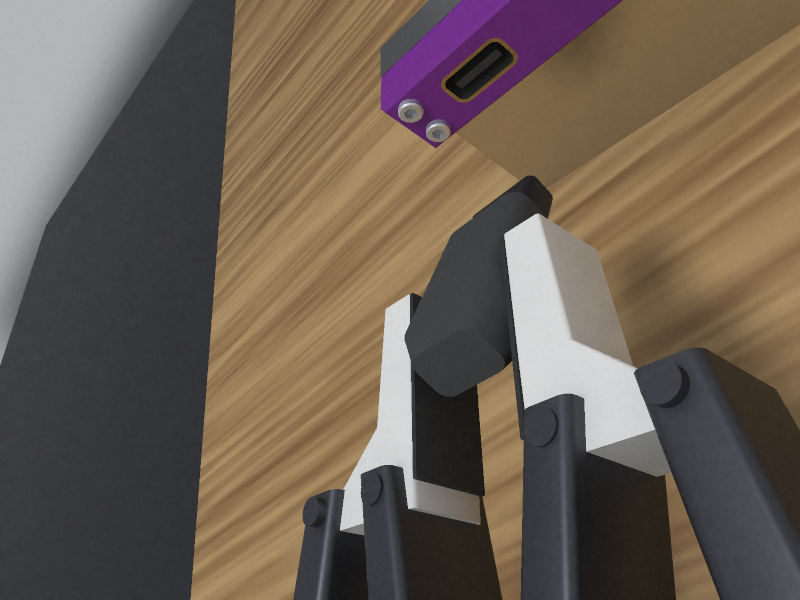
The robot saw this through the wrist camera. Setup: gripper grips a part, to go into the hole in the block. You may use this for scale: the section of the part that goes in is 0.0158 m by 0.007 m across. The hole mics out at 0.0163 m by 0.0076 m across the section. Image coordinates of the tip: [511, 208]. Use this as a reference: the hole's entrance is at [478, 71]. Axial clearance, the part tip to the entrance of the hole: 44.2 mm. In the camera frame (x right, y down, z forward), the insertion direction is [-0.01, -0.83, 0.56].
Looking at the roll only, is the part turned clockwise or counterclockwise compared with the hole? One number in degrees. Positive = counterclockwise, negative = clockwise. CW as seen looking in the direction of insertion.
1.7
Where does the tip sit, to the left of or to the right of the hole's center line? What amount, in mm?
Right, 3.0 mm
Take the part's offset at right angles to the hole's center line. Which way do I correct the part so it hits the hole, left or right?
left
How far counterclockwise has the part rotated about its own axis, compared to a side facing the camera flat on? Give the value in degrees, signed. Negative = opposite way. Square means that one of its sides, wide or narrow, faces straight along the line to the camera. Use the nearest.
-32.1
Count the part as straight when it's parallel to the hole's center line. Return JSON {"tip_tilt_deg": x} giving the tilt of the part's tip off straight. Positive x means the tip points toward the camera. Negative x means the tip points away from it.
{"tip_tilt_deg": -22.4}
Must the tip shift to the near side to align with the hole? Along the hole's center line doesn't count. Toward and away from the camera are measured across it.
No
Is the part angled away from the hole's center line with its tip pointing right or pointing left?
Right
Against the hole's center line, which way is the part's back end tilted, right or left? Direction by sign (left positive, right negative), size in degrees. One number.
13.2
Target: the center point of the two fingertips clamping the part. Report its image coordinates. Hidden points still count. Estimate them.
[484, 282]
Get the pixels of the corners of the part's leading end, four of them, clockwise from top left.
[469, 218], [531, 171], [556, 199], [493, 243]
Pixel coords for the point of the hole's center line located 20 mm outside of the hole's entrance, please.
[486, 131]
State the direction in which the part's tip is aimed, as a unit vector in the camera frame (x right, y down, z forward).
[0.29, -0.57, 0.77]
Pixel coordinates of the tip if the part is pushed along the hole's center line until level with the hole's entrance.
[491, 62]
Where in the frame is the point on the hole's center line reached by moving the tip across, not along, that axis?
[496, 217]
